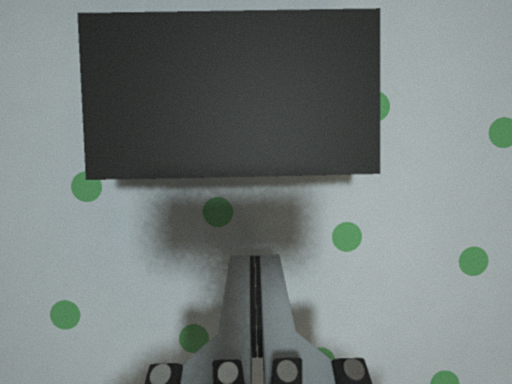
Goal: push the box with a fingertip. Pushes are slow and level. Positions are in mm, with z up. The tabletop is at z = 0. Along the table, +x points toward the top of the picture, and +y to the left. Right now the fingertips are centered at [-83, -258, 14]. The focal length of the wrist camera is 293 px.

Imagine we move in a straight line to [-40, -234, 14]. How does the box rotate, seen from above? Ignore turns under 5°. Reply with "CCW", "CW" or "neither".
CW

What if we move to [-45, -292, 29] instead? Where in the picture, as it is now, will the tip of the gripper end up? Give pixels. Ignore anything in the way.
[371, 161]

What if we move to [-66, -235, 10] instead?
[192, 223]

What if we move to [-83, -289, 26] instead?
[356, 283]

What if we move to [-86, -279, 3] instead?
[309, 271]
